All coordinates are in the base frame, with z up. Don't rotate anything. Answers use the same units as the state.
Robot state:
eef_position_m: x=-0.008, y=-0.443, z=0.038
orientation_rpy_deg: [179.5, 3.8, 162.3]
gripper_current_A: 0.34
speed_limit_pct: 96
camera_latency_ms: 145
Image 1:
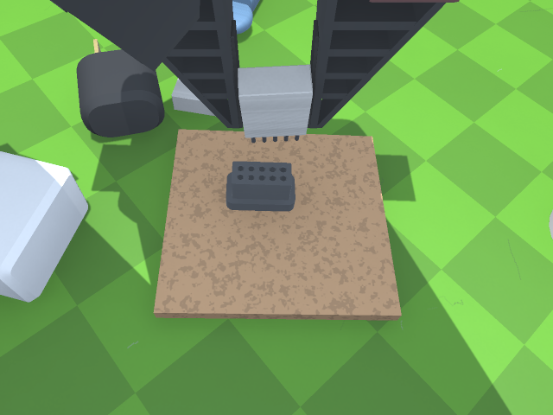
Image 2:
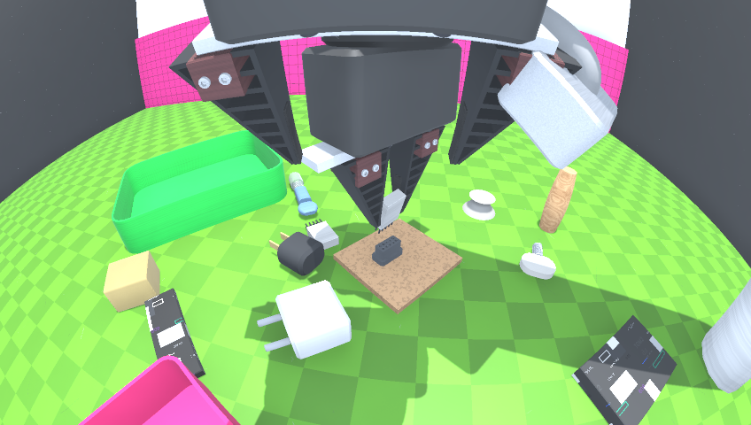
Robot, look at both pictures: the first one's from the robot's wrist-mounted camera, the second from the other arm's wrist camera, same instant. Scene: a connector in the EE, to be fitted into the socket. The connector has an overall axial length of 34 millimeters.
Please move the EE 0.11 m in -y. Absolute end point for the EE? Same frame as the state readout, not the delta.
x=-0.008, y=-0.553, z=0.038
